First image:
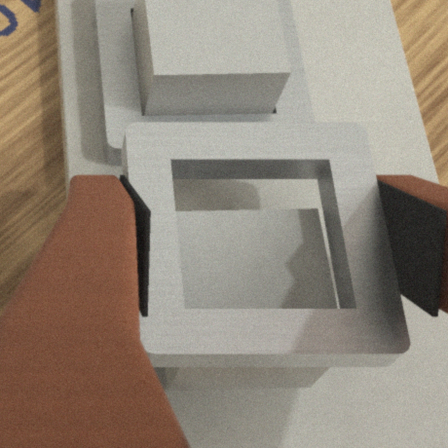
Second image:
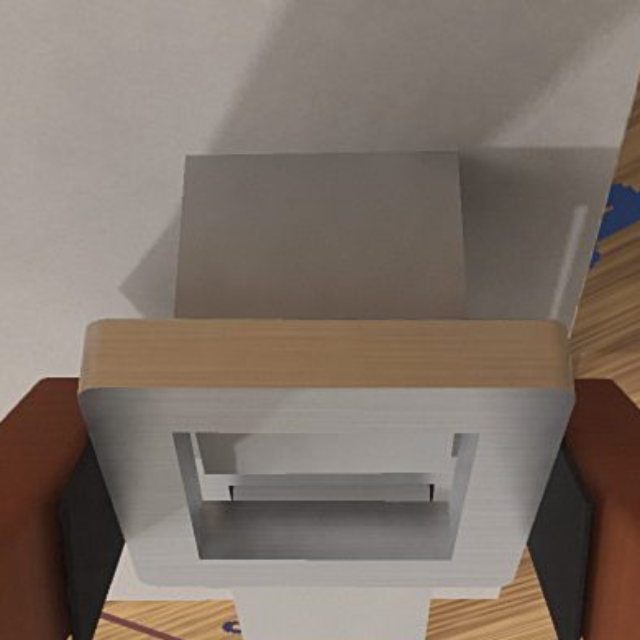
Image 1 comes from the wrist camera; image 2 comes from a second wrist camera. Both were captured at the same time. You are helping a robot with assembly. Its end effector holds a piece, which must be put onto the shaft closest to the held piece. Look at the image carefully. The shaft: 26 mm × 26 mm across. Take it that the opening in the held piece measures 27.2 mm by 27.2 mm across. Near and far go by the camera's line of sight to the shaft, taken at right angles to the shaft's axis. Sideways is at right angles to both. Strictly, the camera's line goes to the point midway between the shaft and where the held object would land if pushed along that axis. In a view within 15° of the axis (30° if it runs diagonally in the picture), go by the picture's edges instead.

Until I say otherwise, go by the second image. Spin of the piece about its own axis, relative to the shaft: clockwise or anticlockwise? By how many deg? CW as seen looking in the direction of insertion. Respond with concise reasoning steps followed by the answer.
Across its leading end, its midline runs from x=117, y=438 to x=534, y=439
Matched to the shaft, that would run from x=118, y=441 to x=535, y=437
So it's rolled about 1° clockwise
So: Clockwise, 1°
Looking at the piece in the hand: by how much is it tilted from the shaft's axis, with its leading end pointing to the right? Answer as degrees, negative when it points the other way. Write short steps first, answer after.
Leading end at x=325, y=439
10 mm back along its center line: x=325, y=528
If it were straight, that would be at x=325, y=528
The difference has a component of 0.0 px to the left
At about 10.29 px/mm, that's 0.0 / 10.29 = 0.0 mm
Its tail end leans asin(0.0 / 10) = 0° that way
So: 0
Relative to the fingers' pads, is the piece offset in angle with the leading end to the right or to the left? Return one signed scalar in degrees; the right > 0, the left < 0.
0
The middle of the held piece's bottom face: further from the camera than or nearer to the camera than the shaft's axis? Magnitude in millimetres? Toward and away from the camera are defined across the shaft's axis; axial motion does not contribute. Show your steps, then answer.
The second image: leading end at x=325, y=439, shaft at x=323, y=409
The first image: leading end at x=250, y=248, shaft at x=254, y=278
Let g be the gap along the axis, d the offset away from the second image's camera, and s the offset to the right in the second image
s ≈ 0.2 mm
In the second image it looks 3.0 mm out along the axis: 0.85 g + 0.52 d = 3.0
In the first image it looks -3.3 mm across the axis (right is positive): -0.56 d - 0.83 s = -3.3
Solving: g = 0.1 mm, d = 5.6 mm
So: Further, 5.6 mm
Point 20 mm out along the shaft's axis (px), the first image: x=285, y=227
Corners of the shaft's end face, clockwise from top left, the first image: x=170, y=211, x=317, y=208, x=346, y=351, x=187, y=354
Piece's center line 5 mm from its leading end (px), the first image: x=256, y=236
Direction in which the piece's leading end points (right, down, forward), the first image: [0.00, 0.47, 0.88]
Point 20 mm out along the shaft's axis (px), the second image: x=322, y=601
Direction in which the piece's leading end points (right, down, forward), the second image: [0.01, -0.89, 0.46]
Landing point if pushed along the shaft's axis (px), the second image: x=325, y=438
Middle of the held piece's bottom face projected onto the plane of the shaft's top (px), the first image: x=249, y=249
